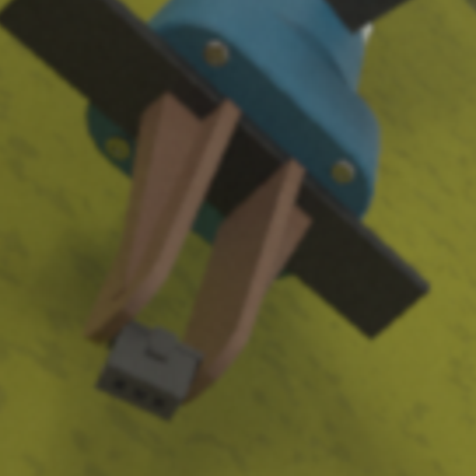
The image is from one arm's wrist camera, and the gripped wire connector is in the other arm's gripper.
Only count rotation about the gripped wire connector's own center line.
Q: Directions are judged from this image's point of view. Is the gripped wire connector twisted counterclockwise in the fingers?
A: yes
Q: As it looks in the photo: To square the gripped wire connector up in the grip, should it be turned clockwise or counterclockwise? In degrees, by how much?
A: clockwise, 14°
